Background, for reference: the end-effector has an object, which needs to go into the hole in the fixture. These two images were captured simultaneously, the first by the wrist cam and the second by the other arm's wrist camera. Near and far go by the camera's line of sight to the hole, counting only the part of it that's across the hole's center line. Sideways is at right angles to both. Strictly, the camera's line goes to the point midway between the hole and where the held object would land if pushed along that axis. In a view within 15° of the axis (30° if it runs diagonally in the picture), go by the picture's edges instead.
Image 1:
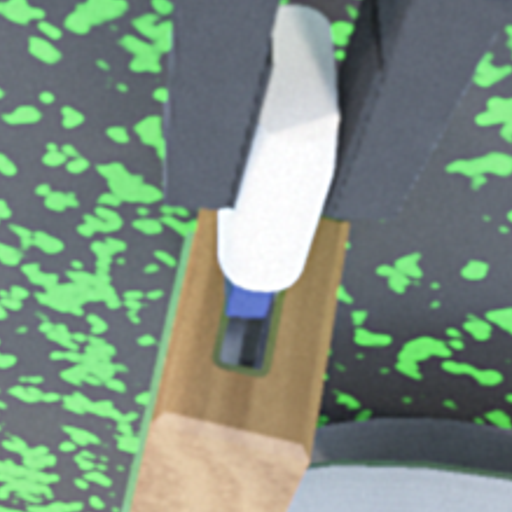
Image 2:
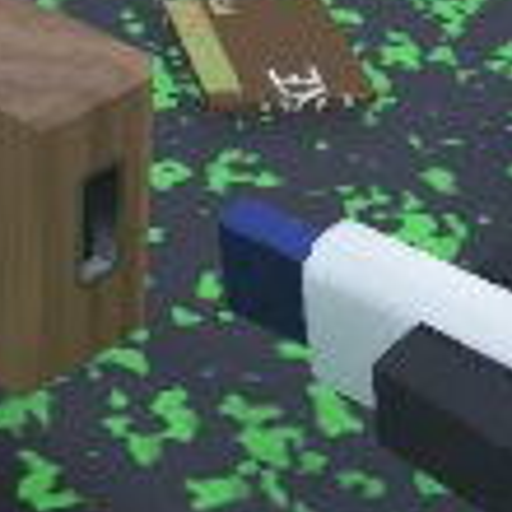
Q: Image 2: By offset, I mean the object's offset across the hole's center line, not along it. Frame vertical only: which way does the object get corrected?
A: Toward the bottom
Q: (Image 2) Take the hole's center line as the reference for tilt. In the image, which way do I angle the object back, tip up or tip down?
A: Tip up
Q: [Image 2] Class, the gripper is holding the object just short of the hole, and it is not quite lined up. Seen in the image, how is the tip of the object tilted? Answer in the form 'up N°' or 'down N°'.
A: down 2°
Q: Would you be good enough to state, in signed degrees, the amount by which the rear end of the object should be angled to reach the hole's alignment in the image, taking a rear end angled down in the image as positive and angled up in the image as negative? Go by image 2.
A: +2°
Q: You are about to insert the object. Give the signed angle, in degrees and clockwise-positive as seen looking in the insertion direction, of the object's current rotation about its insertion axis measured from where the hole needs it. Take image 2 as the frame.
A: -11°
